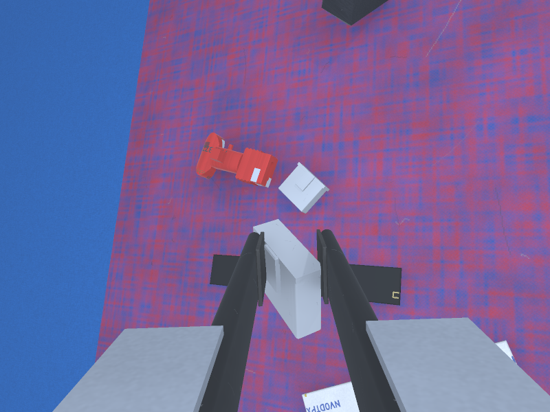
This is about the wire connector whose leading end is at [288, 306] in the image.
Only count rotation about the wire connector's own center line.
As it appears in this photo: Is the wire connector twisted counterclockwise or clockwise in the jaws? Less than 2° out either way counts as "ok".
counterclockwise
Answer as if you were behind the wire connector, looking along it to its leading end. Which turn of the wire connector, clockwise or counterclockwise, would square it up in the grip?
clockwise
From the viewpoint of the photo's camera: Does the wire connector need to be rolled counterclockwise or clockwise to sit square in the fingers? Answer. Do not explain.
clockwise
